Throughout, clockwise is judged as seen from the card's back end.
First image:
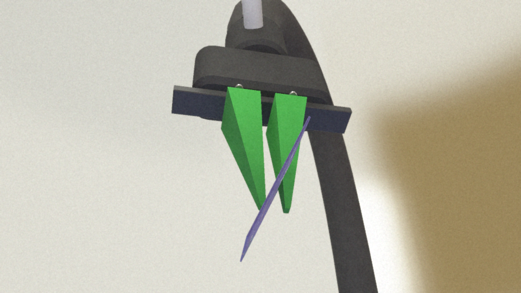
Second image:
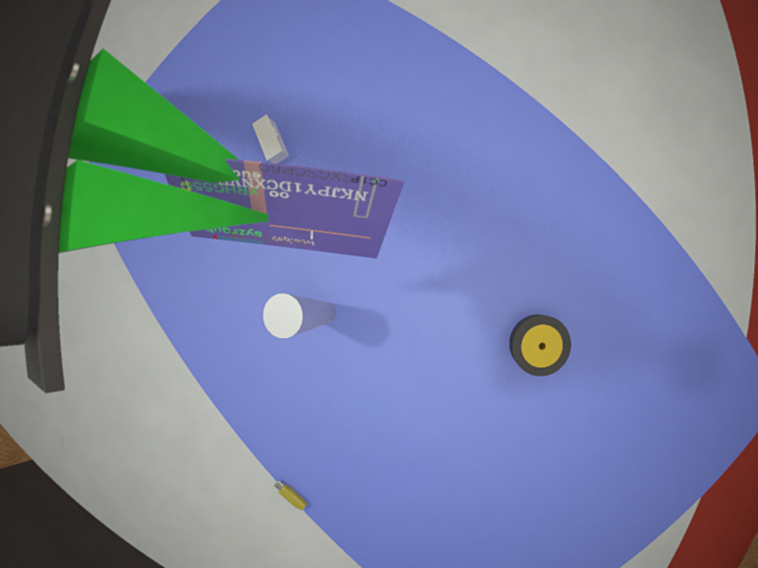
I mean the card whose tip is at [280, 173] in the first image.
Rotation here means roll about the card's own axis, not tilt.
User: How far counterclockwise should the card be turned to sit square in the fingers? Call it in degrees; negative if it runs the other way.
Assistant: -24
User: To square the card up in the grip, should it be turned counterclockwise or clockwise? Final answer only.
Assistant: clockwise
